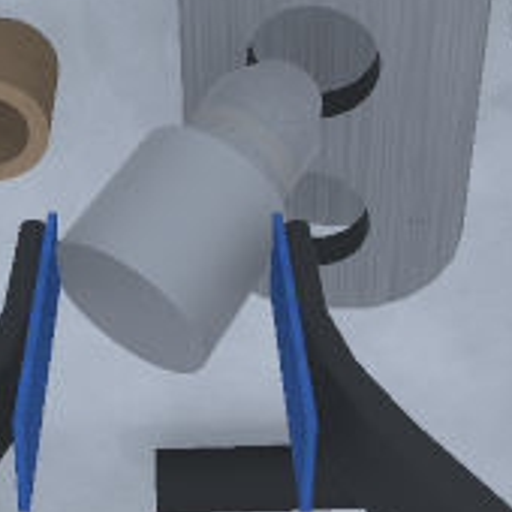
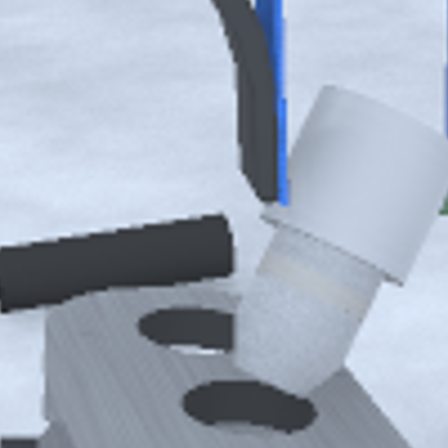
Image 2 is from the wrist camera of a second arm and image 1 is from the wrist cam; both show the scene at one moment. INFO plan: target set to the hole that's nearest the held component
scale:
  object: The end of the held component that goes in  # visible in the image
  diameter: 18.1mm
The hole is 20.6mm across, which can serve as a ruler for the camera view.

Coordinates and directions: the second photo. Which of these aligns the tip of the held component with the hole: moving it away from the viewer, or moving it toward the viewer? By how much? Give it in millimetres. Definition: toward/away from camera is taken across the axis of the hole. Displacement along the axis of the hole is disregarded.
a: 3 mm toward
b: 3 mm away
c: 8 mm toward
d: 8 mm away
a
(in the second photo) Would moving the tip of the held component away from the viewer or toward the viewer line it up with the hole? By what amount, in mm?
toward, 3 mm
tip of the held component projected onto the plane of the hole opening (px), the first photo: (290, 76)
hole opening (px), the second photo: (249, 407)
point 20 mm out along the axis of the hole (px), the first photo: (307, 142)
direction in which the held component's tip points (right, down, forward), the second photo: [-0.43, 0.90, -0.01]
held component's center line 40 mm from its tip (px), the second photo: (382, 145)
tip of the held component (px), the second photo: (268, 382)
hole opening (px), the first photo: (312, 63)
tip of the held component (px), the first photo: (289, 86)
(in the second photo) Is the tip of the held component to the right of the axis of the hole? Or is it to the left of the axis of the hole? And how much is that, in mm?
right, 2 mm
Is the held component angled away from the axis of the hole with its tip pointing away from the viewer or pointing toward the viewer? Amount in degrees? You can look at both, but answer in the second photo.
toward, 22.0°
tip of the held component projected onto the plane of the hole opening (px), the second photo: (266, 399)
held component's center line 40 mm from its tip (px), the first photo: (142, 285)
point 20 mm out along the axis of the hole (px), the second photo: (262, 282)
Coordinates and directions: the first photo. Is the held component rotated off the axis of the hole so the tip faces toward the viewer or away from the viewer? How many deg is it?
toward, 15.9°
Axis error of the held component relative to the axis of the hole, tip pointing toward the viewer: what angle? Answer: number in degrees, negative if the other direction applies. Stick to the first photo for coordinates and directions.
15.9
